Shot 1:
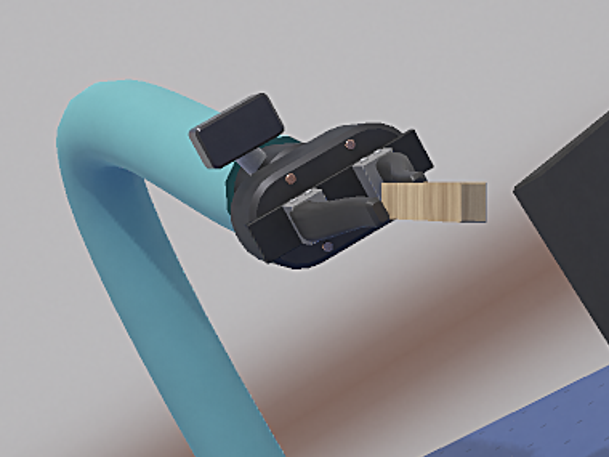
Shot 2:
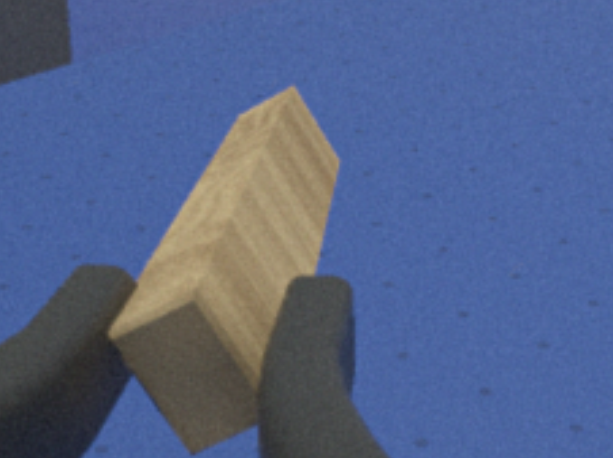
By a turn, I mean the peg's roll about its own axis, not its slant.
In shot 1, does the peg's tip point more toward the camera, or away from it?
toward
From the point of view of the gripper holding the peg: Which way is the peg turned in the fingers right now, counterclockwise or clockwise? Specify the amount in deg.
30 degrees counterclockwise
